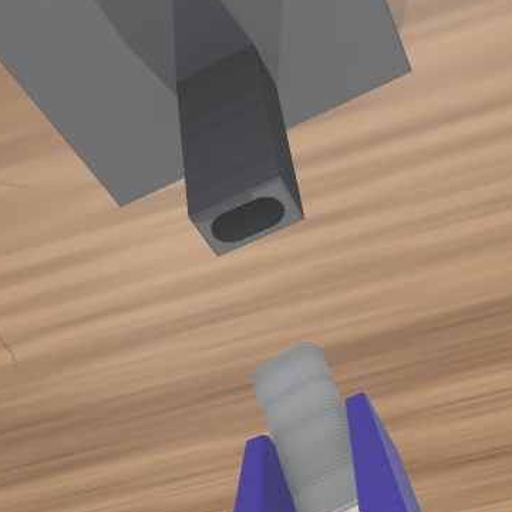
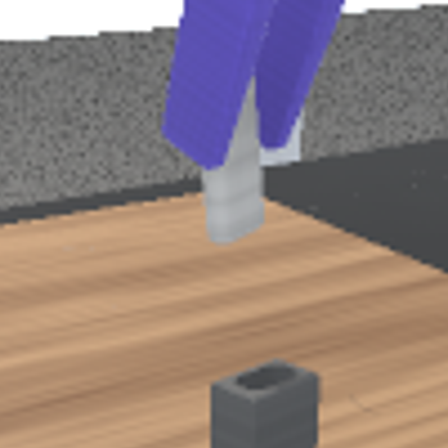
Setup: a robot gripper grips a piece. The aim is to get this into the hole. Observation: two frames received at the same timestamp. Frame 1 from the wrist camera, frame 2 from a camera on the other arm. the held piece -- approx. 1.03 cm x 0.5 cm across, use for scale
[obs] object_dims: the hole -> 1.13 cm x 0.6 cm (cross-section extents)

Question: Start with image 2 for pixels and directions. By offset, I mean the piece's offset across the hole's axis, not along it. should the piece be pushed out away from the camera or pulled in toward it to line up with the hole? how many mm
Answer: pulled in toward the camera, 5 mm

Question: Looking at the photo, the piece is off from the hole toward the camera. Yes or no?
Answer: No

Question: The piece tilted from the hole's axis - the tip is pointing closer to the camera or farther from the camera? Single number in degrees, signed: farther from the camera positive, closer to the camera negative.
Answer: 7

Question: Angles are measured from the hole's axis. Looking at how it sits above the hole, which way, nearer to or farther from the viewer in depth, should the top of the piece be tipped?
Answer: Away from the viewer

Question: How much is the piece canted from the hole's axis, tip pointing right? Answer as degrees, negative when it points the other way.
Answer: 6

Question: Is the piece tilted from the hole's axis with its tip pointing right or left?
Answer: Right

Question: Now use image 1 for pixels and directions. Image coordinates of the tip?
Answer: (285, 362)

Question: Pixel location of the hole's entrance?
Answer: (247, 220)

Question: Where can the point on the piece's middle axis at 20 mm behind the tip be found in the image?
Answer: (329, 478)

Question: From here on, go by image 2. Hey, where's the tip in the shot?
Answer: (236, 232)

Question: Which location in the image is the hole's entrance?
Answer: (266, 377)

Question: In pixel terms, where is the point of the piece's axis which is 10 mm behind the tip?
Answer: (231, 170)

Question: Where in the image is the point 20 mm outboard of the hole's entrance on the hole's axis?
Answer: (271, 251)

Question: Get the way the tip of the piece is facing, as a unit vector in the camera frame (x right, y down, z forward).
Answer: [0.05, 0.89, 0.45]

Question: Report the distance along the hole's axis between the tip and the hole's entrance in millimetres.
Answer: 21 mm

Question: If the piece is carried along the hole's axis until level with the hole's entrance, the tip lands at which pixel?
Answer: (232, 362)

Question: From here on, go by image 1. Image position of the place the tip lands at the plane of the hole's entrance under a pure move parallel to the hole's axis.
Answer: (266, 254)

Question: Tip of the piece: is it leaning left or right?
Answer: Left.

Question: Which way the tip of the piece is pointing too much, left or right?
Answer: It points too much to the left.
